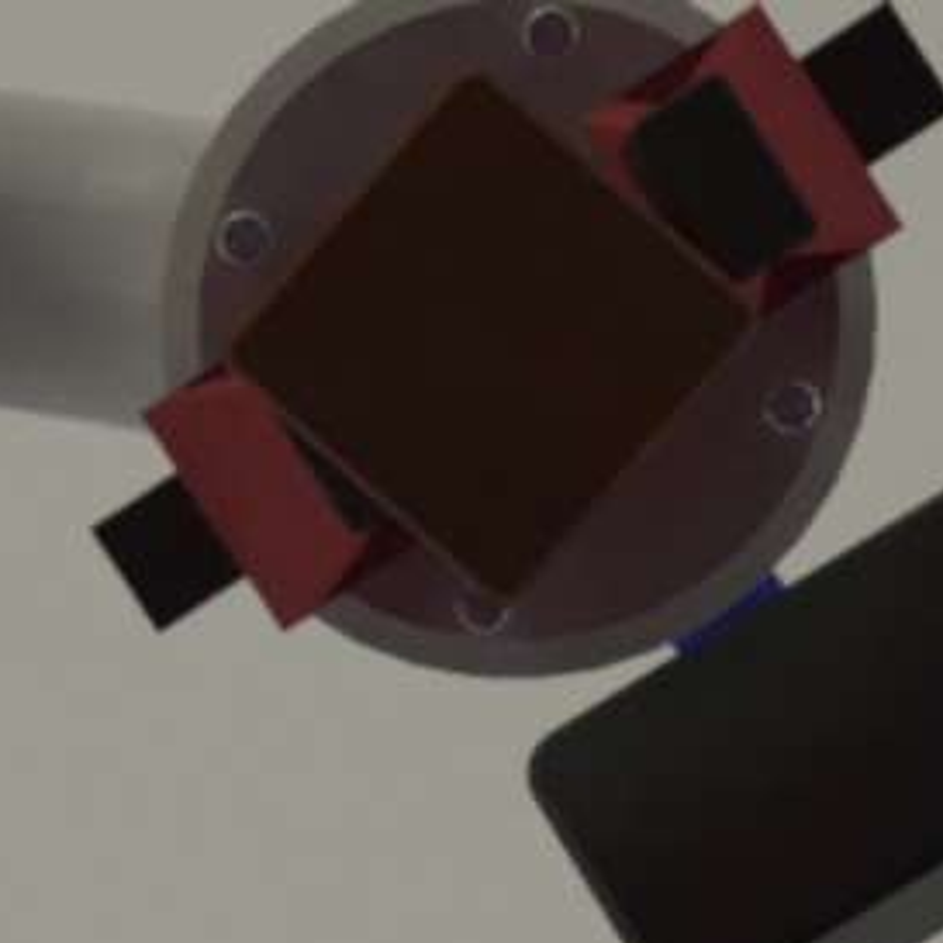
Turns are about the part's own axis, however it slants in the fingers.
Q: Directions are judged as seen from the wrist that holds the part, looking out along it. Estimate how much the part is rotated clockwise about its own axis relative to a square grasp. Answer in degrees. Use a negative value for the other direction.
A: 15
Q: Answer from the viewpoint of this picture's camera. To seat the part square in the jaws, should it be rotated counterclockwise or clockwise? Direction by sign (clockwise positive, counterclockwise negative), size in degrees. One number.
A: 15
